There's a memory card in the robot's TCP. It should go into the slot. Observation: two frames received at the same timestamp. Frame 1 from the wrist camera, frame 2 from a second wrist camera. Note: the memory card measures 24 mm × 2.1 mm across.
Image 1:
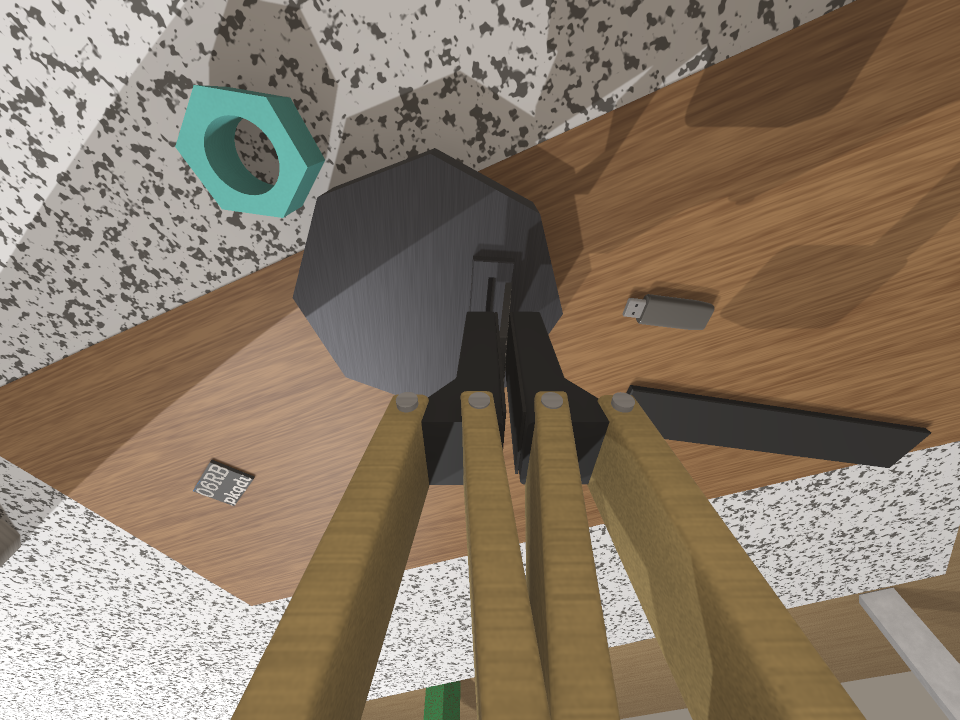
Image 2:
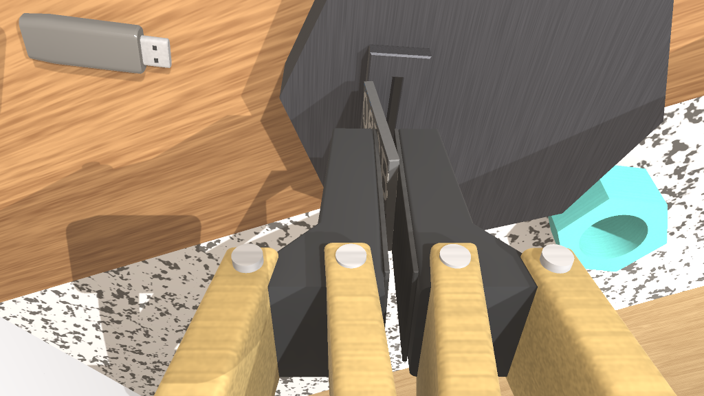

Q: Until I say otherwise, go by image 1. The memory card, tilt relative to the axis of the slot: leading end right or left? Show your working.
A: Leading end at [506, 312]
20 mm back along its center line: [503, 346]
If it were straight, that would be at [511, 342]
The difference has a component of 8.5 px left
At about 3.2 px/mm, that's 8.5 / 3.2 = 2.7 mm
Its rear end leans asin(2.7 / 20) = 8° that way, so its leading end points right
Answer: Right
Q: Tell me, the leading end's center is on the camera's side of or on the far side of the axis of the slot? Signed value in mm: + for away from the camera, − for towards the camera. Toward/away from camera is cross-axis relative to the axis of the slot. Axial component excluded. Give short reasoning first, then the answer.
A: Image 1: leading end at [506, 312], slot at [489, 309]
Image 2: leading end at [367, 125], slot at [391, 120]
Let g be the gap along the axis, d the offset away from image 1's camera, and s the offset to the right in image 1
s ≈ 6.0 mm
In image 1 it looks 1.6 mm out along the axis: 0.45 g + 0.89 d - 0.04 s = 1.6
In image 2 it looks 0.5 mm out along the axis: 0.58 g - 0.81 d = 0.5
Solving: g = 2.2 mm, d = 1.0 mm
Answer: 1.0
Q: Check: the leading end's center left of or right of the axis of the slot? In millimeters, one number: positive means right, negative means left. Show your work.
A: Leading end at [506, 312], slot at [489, 309]
Gap along the axis ≈ 2.2 mm
Pushed straight in, it lands at [506, 310]
Its miss has a component of 16.7 px right
Scale that way ≈ 2.78 px/mm
Offset = 16.7 / 2.78 = 6.0 mm
Answer: 6.0
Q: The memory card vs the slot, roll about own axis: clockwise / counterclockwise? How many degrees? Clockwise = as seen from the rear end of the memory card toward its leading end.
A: Counterclockwise, 4 degrees
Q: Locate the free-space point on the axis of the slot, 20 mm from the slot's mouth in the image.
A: [491, 338]
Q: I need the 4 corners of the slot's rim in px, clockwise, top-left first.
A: [489, 277], [496, 278], [489, 338], [483, 338]
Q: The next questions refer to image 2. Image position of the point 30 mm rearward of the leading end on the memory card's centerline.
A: [389, 202]
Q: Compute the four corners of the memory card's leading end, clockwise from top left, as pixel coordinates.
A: [363, 81], [372, 80], [369, 164], [361, 165]
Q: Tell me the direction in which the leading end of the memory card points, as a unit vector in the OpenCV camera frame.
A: [-0.13, -0.63, 0.77]
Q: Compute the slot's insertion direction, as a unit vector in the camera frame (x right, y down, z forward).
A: [0.00, -0.69, 0.72]
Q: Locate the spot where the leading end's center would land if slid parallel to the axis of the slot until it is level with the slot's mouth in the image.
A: [366, 120]
